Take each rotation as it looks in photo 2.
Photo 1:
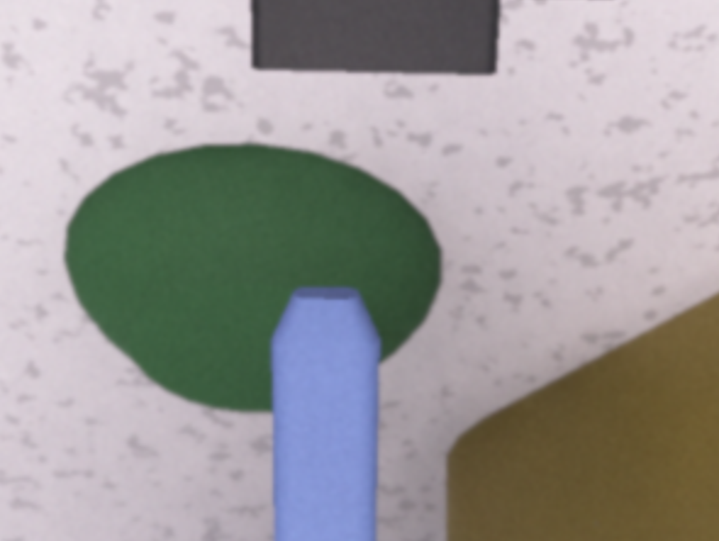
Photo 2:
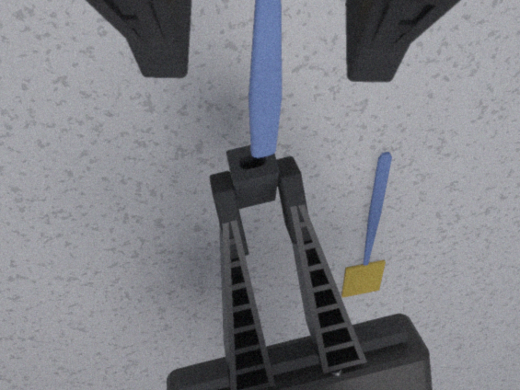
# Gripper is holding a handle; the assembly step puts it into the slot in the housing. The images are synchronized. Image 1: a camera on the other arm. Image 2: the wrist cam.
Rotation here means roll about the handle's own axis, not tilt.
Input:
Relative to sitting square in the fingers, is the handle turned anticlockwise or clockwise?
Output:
anticlockwise
